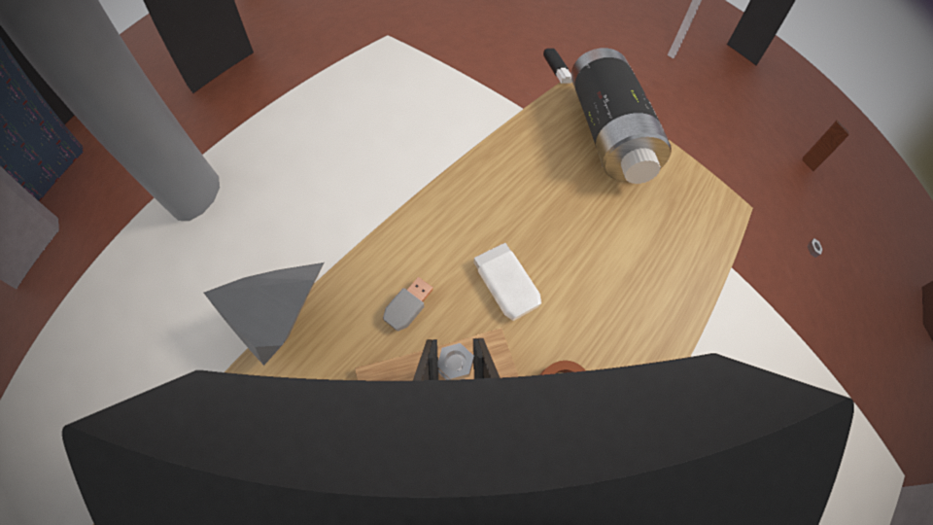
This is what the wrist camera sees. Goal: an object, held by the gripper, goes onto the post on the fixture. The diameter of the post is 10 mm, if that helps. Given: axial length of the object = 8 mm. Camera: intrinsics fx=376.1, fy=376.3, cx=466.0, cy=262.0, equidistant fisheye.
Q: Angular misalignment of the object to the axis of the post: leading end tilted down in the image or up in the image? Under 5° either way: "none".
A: none

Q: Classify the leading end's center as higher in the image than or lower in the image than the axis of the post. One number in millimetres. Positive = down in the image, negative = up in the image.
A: 2.7

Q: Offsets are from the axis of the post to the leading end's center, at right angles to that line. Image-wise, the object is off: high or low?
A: Low

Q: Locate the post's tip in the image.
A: [453, 362]

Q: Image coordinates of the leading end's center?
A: [456, 364]

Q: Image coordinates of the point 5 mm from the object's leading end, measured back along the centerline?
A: [455, 362]

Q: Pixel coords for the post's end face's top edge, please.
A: [453, 353]

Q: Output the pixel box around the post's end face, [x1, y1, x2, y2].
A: [444, 353, 462, 371]

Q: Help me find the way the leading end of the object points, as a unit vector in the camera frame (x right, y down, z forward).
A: [0.04, 0.46, 0.89]

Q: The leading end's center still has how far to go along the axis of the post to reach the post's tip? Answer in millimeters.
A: Can't tell exactly from nearly end-on: about 5 to 27 mm. A side view would help.

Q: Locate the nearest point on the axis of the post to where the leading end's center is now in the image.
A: [453, 359]

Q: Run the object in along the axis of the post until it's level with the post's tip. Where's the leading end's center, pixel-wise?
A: [456, 367]
